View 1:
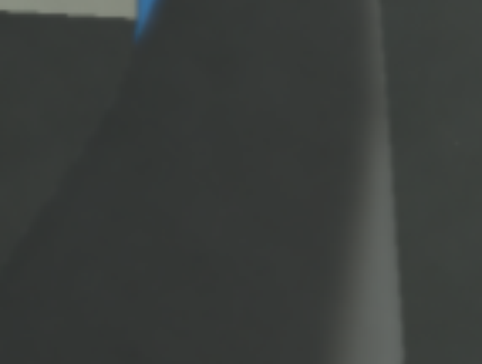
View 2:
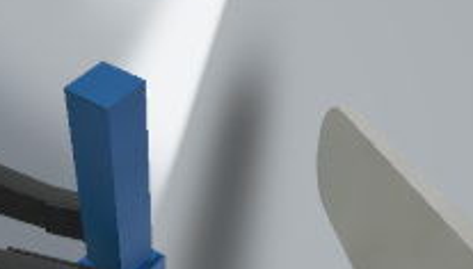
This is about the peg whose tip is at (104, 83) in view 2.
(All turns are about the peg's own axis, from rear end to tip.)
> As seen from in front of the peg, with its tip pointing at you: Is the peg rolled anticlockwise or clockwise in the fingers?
clockwise
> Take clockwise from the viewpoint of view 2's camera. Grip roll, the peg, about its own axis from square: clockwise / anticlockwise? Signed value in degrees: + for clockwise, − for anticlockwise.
+20
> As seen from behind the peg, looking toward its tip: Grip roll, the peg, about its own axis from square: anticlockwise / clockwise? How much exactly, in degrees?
anticlockwise, 20°
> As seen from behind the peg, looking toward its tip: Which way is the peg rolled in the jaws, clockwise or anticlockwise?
anticlockwise
